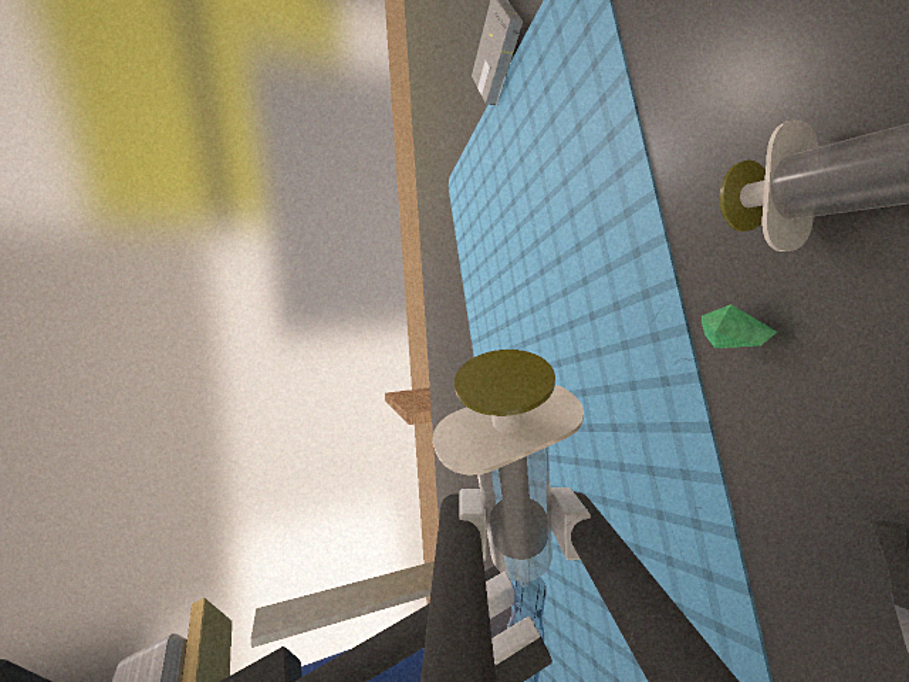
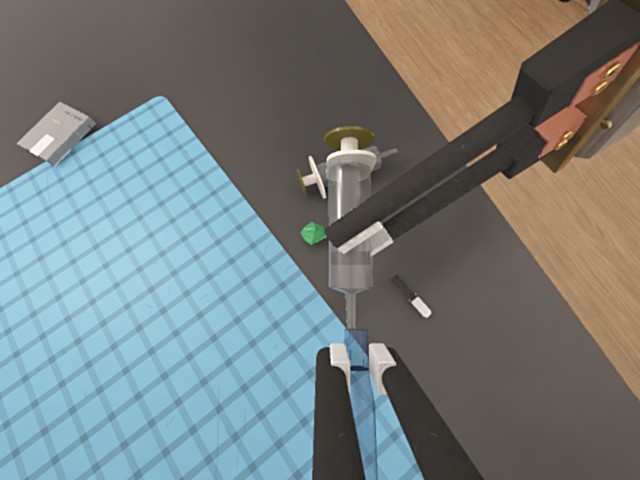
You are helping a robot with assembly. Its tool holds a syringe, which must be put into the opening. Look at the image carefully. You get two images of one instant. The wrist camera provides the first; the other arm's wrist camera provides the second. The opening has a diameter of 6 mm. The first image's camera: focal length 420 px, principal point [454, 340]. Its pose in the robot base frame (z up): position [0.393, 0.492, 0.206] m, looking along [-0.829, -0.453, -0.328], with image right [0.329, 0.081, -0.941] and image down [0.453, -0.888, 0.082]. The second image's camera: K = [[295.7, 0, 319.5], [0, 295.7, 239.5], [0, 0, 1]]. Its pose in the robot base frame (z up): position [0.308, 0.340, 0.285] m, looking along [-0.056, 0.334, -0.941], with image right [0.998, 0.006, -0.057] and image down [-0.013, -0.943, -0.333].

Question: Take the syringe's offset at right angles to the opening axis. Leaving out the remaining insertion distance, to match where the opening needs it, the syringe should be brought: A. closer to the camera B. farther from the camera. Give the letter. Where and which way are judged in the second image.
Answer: B

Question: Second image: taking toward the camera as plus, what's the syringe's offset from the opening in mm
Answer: +2 mm

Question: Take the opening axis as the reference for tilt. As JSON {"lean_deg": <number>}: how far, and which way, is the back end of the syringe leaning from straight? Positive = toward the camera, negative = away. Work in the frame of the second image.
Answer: {"lean_deg": 7}

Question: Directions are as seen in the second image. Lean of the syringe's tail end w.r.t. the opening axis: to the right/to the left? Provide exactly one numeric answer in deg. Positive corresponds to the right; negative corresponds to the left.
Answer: 1
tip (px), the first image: [524, 581]
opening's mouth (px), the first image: [530, 586]
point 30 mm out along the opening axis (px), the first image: [536, 532]
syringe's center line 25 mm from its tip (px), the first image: [520, 541]
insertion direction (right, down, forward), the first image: [0.02, 0.87, 0.49]
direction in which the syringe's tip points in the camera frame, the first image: [0.14, 0.84, 0.52]
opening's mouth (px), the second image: [355, 329]
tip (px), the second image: [351, 328]
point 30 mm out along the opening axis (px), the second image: [354, 266]
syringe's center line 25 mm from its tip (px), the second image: [350, 275]
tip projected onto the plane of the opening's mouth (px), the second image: [351, 329]
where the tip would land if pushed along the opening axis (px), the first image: [524, 582]
